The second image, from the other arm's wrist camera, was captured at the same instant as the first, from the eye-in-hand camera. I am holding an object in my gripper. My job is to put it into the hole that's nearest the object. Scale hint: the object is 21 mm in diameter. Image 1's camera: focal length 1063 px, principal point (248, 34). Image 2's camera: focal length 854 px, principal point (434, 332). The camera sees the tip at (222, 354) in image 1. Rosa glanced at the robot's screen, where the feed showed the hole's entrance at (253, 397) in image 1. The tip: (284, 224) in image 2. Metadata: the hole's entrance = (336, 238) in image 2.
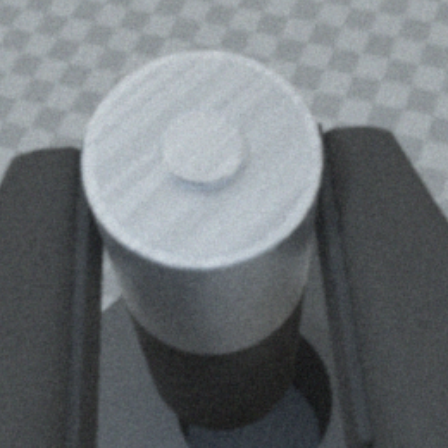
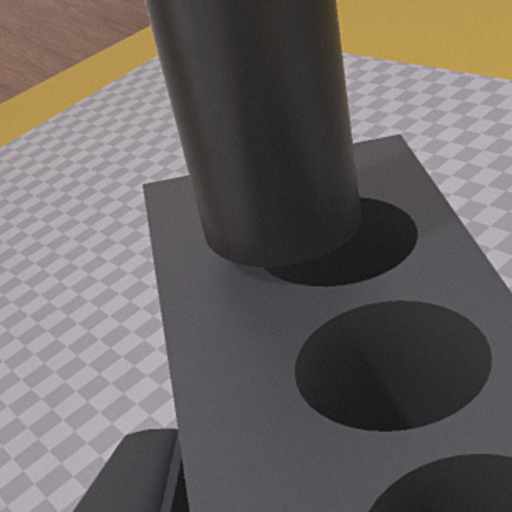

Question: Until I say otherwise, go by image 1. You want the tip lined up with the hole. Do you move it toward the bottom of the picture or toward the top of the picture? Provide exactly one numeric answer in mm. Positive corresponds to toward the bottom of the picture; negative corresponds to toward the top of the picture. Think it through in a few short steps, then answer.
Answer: Tip at (222, 354), hole at (253, 397)
Gap along the axis ≈ 3.7 mm
Pushed straight in, it lands at (223, 361)
Its miss has a component of 35.9 px toward the top of the picture
Scale that way ≈ 7.05 px/mm
Offset = 35.9 / 7.05 = 5.1 mm
=> 5.1

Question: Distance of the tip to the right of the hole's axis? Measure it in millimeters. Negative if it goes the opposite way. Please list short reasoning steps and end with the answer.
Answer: Tip at (222, 354), hole at (253, 397)
Gap along the axis ≈ 3.7 mm
Pushed straight in, it lands at (223, 361)
Its miss has a component of 30.8 px left
Scale that way ≈ 6.88 px/mm
Offset = 30.8 / 6.88 = 4.5 mm
=> -4.5

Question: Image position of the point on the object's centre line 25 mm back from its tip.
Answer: (217, 303)

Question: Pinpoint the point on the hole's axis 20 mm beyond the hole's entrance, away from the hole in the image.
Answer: (253, 362)

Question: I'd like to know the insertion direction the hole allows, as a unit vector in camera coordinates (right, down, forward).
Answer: [0.01, 0.51, 0.86]

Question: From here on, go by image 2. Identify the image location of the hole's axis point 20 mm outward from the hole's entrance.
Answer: (317, 103)

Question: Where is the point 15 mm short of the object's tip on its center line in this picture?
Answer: (265, 121)

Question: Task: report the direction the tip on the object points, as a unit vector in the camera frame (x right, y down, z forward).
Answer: [0.05, 0.77, 0.63]

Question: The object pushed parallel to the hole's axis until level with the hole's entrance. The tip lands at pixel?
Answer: (288, 247)

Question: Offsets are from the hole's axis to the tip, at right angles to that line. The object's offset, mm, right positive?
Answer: -6.8 mm

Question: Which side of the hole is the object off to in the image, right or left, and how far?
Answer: Left, 6.8 mm
